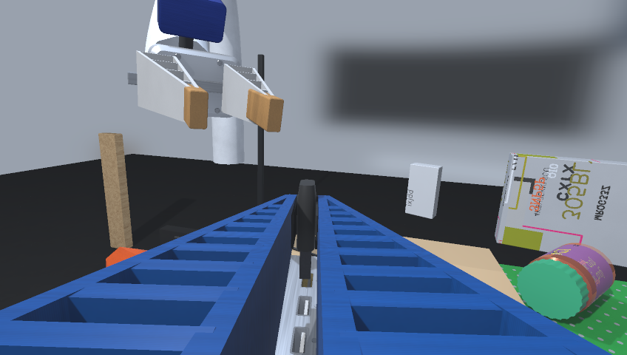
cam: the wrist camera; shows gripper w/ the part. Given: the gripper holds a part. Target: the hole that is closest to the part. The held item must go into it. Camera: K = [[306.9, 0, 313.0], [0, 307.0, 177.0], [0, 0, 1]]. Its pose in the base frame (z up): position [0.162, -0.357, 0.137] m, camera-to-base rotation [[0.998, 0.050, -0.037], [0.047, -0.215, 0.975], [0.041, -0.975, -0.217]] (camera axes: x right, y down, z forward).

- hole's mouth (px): [304, 305]
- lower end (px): [305, 272]
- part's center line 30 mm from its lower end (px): [306, 201]
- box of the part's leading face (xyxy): [299, 265, 311, 279]
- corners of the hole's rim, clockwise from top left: [300, 296], [310, 297], [308, 315], [297, 314]
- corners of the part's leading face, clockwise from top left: [300, 265], [311, 265], [310, 279], [299, 279]
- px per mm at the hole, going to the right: 2.4
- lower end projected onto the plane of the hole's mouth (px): [304, 305]
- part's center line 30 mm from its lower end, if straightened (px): [308, 202]
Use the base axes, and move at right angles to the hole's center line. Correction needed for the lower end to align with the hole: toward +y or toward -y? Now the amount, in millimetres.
0 mm
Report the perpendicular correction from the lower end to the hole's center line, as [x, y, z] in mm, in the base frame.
[0.0, 0.0, 0.0]
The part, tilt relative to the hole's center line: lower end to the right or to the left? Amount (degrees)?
right, 1°
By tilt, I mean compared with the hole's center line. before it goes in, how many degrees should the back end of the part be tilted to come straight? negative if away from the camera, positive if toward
+2°
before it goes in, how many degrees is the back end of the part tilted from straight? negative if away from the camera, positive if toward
-2°
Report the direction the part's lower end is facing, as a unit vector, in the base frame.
[0.02, -0.04, -1.00]
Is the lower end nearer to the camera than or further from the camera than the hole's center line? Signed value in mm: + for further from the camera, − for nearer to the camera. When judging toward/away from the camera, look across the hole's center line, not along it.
0
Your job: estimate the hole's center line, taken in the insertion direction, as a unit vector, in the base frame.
[0.00, 0.00, -1.00]
